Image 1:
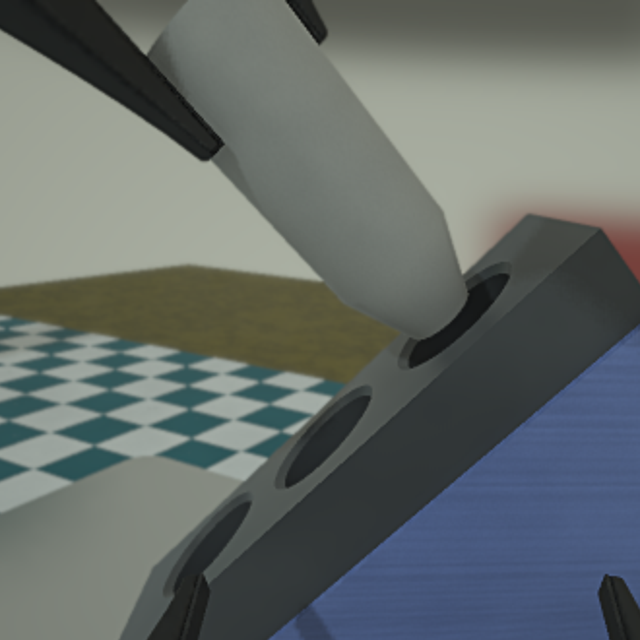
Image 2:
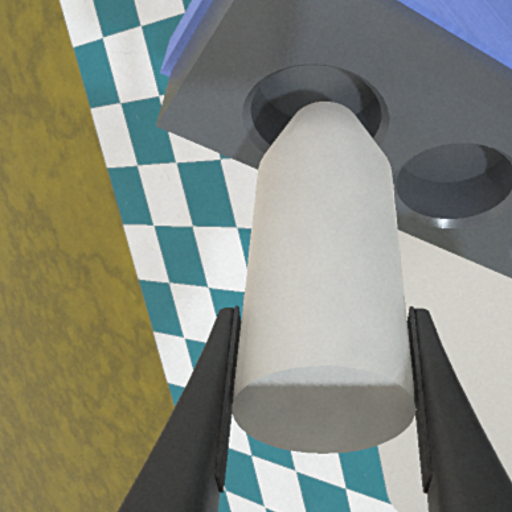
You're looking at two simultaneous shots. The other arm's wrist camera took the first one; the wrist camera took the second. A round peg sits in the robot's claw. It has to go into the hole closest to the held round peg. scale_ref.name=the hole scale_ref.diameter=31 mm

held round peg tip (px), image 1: (439, 314)
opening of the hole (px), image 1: (452, 315)
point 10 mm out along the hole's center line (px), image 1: (423, 283)
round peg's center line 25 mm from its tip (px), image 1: (367, 227)
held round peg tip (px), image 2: (325, 129)
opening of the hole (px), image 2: (315, 121)
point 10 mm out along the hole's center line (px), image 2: (313, 152)
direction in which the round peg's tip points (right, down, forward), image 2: [0.00, -0.71, 0.70]
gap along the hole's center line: 3 mm
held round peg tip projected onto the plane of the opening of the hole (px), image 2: (325, 121)
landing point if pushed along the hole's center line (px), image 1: (446, 322)

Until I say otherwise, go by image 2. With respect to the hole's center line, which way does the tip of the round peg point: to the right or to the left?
left

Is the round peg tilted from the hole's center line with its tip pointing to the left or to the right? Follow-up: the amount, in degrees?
2° left

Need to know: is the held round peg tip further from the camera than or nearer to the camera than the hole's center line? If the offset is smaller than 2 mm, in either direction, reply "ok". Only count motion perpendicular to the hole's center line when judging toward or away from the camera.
ok

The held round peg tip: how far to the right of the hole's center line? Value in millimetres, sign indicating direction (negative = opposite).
2

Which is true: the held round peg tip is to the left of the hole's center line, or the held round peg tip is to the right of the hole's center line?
right

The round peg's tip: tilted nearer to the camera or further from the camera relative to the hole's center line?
further

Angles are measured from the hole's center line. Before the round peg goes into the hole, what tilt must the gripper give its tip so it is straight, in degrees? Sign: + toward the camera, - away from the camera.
+6°

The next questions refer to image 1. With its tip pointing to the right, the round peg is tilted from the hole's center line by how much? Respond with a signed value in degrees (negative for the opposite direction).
-1
